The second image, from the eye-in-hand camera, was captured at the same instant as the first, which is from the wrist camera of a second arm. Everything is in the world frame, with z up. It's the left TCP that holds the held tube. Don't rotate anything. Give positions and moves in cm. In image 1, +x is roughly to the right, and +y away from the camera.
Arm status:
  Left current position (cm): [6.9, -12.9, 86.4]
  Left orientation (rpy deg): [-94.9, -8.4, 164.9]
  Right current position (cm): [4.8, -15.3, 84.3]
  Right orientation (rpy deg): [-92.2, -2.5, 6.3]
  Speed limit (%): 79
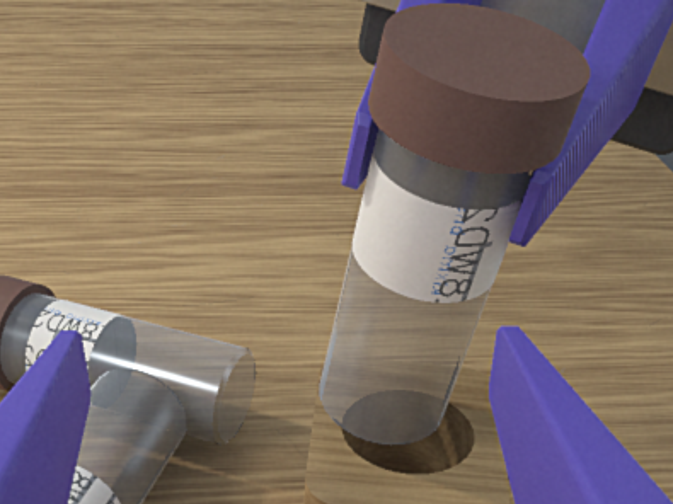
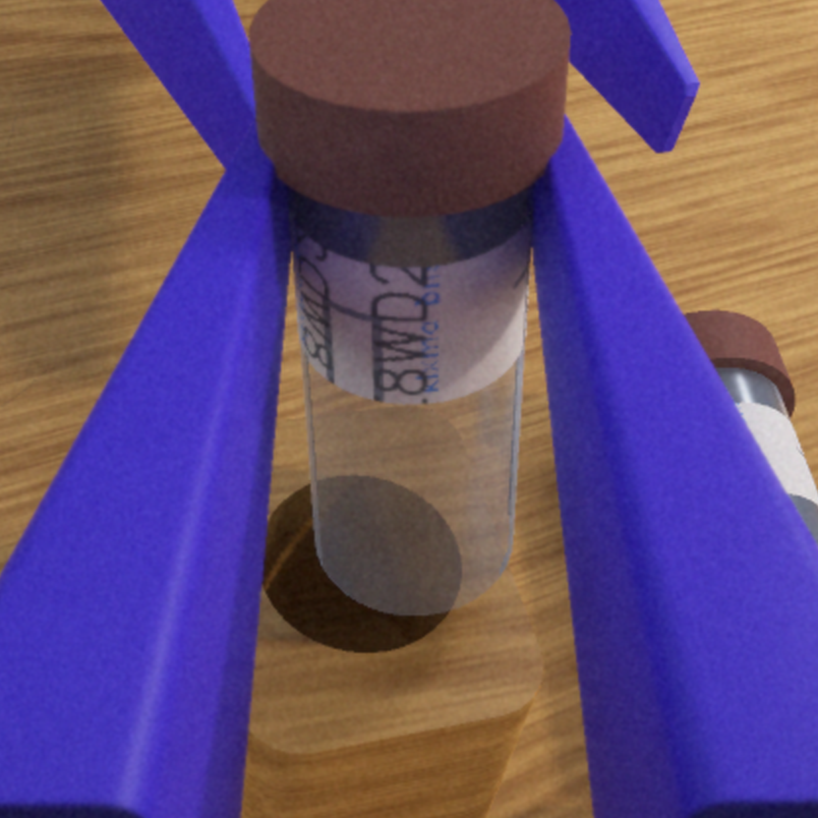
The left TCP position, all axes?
[6.9, -12.9, 86.4]
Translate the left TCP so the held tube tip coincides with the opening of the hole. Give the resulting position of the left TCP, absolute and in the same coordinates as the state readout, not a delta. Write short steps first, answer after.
Now at [6.9, -12.9, 86.4]
Move by [0.6, -0.2, -0.6]
x: 6.9 + 0.6 = 7.5
y: -12.9 - 0.2 = -13.1
z: 86.4 - 0.6 = 85.8
Answer: [7.5, -13.1, 85.8]
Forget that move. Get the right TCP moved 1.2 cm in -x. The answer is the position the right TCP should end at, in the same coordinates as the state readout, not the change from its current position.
[3.6, -15.3, 84.3]
